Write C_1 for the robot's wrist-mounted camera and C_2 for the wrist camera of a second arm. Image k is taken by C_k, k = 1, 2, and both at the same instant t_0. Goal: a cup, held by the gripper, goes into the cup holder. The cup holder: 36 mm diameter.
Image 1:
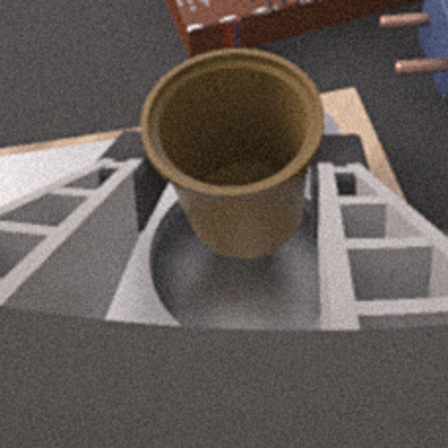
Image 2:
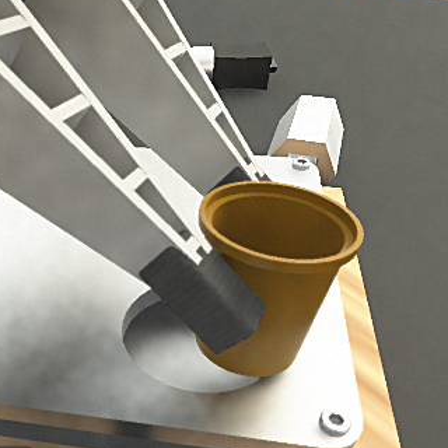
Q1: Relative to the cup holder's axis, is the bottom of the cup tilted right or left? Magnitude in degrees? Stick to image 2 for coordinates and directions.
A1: Left, 2°

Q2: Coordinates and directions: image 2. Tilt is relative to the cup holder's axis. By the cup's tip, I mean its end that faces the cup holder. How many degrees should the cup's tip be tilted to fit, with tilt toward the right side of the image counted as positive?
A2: 2°

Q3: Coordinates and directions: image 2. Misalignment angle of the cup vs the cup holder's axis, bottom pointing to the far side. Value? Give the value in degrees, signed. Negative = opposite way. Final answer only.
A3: -4

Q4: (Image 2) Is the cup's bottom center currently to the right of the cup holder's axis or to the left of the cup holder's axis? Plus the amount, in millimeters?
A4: Right, 10.0 mm

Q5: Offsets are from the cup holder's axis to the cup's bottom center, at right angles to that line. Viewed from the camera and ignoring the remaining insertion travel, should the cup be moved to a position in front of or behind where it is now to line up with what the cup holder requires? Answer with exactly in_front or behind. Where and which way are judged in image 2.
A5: behind
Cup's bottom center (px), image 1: (245, 207)
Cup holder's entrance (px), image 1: (244, 257)
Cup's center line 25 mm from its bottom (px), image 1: (234, 133)
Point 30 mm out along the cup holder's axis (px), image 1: (244, 179)
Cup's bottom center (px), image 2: (245, 340)
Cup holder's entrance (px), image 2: (201, 329)
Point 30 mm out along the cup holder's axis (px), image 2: (216, 214)
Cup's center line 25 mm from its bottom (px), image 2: (273, 241)
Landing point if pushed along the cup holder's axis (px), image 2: (245, 343)
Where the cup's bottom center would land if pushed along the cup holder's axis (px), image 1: (245, 210)

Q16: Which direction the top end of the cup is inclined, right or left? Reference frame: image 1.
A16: It is inclined to the left.
